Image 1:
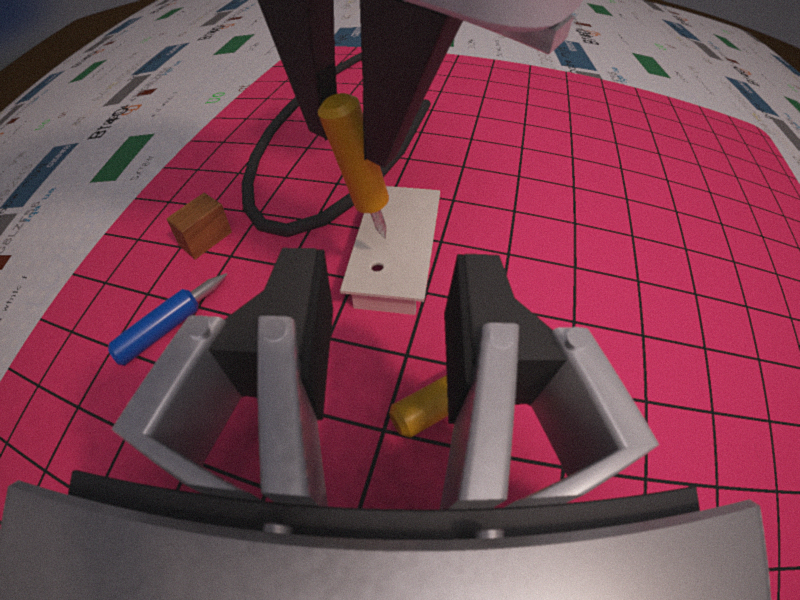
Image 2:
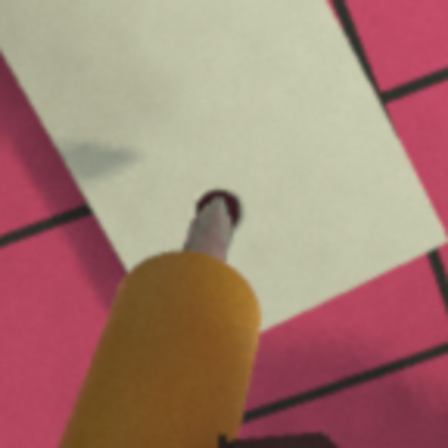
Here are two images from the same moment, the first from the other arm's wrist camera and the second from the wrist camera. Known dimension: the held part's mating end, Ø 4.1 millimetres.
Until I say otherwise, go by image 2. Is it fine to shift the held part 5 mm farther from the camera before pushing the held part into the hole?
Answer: No. Tilt the held part's back end 4 degrees right and 11 degrees closer to the camera, pivoting on its tip. Then make that move, and slide it straight in.
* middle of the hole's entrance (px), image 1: (377, 266)
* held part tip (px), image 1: (385, 238)
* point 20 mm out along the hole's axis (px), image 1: (373, 228)
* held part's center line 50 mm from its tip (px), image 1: (347, 131)
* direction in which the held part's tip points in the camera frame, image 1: [0.19, 0.53, 0.83]
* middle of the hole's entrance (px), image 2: (218, 212)
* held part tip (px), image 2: (219, 199)
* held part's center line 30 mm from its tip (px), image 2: (167, 383)
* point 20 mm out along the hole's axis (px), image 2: (208, 281)
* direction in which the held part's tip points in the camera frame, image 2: [0.30, -0.42, 0.86]
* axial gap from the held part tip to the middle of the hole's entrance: 12 mm
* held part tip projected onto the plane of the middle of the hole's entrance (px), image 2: (224, 165)
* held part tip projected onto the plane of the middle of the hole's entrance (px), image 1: (386, 259)

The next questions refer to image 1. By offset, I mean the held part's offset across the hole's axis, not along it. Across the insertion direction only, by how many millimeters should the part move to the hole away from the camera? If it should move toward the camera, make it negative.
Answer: -3 mm

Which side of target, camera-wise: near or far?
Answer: Far.
